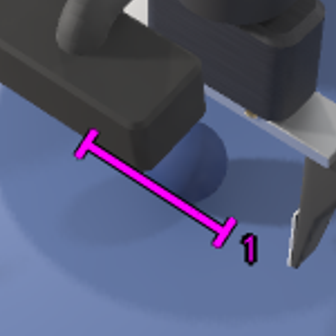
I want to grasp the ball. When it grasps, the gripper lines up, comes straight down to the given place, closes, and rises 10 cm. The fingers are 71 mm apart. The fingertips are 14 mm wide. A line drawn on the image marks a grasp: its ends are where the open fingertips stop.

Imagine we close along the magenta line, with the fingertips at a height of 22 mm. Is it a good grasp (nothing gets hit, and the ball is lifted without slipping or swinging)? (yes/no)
no
